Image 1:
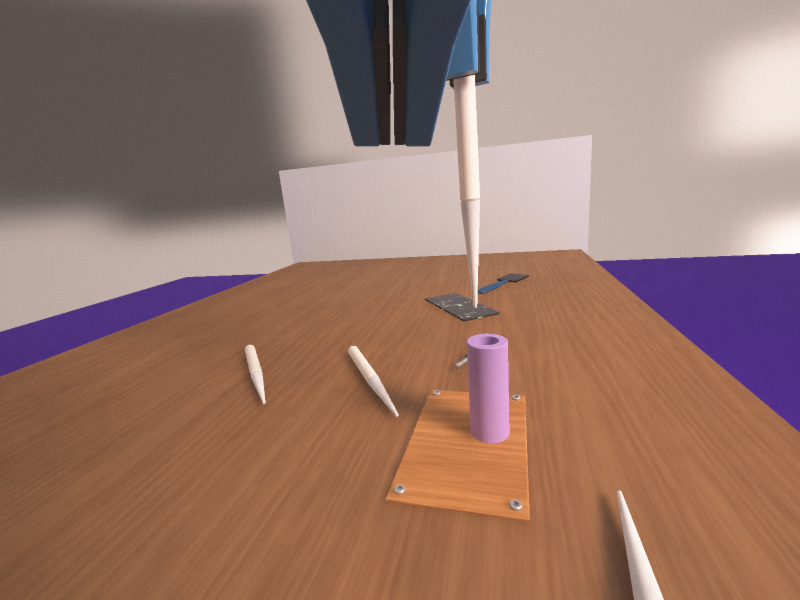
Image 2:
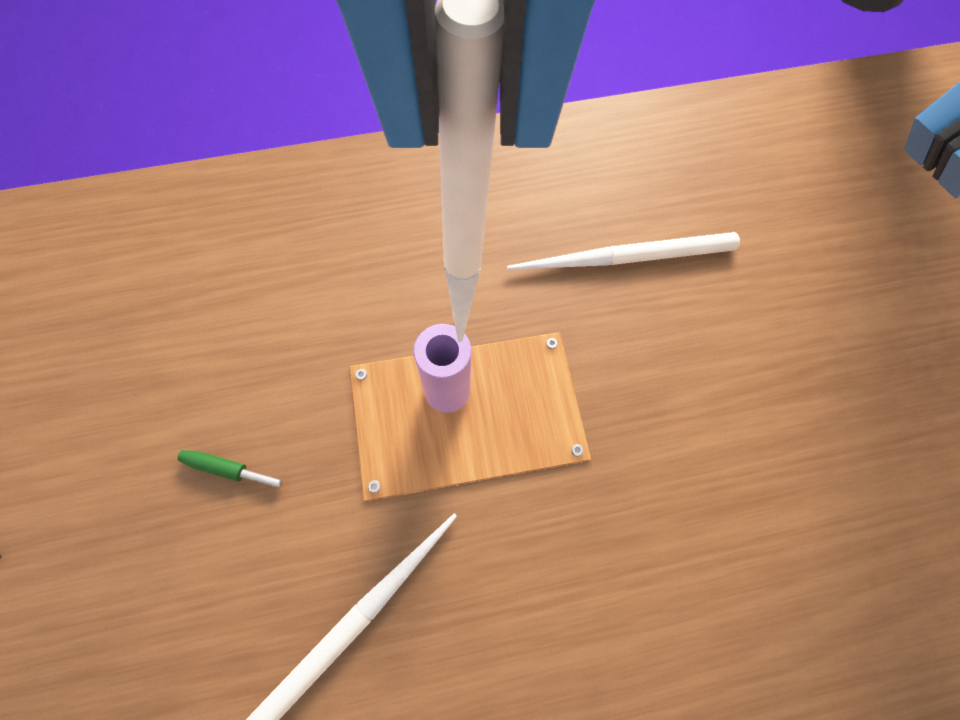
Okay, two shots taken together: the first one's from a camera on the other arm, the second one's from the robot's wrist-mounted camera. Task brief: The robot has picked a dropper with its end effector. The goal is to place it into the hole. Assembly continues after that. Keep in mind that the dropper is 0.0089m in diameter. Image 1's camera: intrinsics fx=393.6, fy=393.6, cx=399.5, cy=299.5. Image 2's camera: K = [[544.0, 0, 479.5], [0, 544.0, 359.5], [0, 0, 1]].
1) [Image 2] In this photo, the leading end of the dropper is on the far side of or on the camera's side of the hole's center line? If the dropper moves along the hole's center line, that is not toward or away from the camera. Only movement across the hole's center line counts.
camera's side

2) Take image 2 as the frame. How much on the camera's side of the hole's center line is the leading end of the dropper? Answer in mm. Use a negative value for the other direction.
4.1

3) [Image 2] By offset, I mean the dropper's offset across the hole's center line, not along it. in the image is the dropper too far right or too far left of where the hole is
too far right

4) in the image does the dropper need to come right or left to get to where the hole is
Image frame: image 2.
left

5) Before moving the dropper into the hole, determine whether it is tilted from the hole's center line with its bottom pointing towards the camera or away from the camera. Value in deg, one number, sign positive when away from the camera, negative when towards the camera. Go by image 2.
0

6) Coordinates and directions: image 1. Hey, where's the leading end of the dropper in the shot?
(475, 306)

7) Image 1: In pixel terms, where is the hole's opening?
(486, 340)

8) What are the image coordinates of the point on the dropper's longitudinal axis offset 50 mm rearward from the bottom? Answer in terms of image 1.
(470, 203)

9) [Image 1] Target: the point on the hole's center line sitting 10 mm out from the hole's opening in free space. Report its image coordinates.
(486, 322)

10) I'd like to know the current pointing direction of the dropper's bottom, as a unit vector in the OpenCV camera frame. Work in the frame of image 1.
[0.10, 0.95, 0.28]

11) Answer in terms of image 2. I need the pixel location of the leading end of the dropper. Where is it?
(460, 339)

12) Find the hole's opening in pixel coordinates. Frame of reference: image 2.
(442, 350)

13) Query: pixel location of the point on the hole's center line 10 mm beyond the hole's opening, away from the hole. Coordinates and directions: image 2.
(441, 340)

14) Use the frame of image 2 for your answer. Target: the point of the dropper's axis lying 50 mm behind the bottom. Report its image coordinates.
(462, 266)

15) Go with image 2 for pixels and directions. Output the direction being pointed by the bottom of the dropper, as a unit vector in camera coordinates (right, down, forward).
[-0.05, 0.32, 0.95]

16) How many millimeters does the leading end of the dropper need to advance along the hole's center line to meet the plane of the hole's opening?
20.1 mm

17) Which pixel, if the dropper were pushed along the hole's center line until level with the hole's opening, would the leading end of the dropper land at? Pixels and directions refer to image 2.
(460, 359)

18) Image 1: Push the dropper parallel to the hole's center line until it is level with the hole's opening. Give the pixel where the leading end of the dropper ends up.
(476, 344)

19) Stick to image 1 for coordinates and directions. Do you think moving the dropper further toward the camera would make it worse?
Yes

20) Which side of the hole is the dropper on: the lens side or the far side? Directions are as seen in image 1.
the lens side
